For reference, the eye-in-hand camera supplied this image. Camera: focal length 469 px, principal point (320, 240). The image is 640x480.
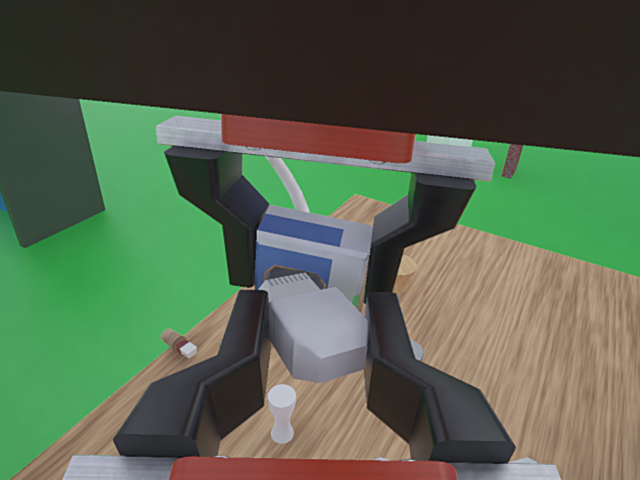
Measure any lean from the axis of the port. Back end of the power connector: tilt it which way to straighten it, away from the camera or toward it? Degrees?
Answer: Away from the camera, 20°
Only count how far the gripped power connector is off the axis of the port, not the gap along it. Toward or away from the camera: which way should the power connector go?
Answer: Away from the camera
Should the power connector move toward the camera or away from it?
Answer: away
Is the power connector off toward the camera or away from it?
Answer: toward
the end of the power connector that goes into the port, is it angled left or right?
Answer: left
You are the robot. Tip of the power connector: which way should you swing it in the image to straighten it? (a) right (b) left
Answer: a
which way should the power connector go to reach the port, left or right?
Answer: right
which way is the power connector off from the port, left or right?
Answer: left
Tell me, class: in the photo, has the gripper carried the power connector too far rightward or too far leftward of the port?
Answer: It has carried it too far leftward.
